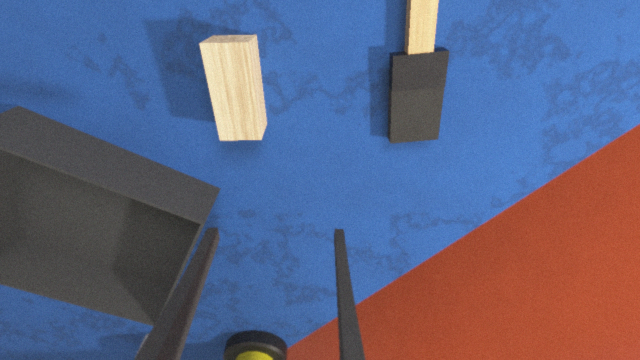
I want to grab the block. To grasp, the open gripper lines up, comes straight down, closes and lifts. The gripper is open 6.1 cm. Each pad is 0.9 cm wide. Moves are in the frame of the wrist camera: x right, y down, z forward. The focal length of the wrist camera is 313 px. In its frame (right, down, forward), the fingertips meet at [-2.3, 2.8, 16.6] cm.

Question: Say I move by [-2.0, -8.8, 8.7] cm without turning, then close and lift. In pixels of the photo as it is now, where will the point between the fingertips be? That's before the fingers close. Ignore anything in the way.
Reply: [267, 105]

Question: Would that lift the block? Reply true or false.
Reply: false

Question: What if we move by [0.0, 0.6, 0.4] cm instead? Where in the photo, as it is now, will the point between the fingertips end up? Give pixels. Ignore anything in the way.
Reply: [277, 243]

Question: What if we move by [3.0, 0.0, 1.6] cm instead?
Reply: [332, 228]

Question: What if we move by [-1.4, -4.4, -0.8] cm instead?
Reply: [245, 148]

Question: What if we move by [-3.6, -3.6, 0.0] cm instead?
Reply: [209, 164]

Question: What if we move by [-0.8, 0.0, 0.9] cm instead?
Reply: [264, 229]

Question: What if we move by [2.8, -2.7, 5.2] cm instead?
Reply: [327, 181]

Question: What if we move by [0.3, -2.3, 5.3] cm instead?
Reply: [290, 187]

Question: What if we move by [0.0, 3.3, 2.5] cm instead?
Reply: [282, 280]
